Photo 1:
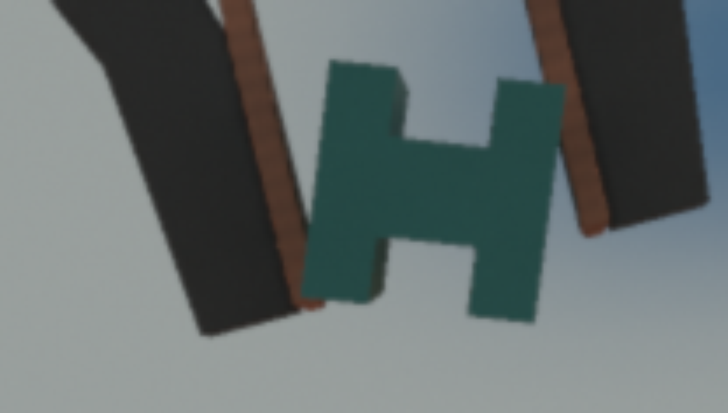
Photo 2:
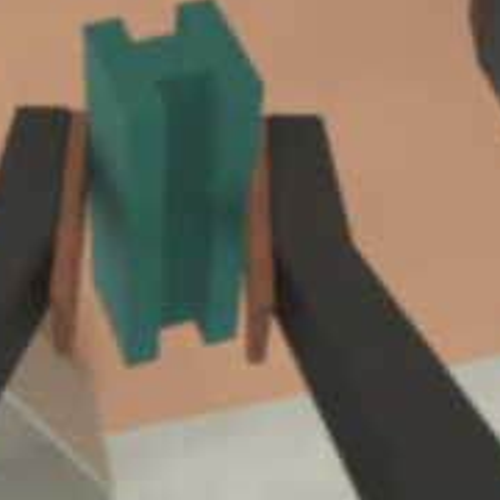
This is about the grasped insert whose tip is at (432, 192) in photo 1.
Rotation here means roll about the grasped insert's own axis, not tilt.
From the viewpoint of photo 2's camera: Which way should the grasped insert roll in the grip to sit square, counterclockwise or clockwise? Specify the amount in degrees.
Clockwise, 21°
